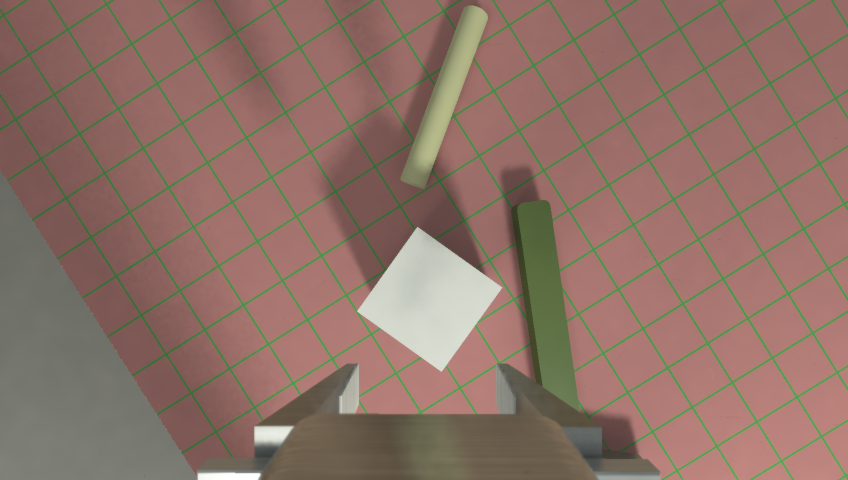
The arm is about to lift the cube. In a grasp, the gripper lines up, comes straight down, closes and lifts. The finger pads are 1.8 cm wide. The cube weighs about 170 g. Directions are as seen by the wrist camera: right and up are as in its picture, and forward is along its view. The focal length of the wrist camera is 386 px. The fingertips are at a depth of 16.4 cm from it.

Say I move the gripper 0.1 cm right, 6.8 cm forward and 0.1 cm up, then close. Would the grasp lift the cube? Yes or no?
No
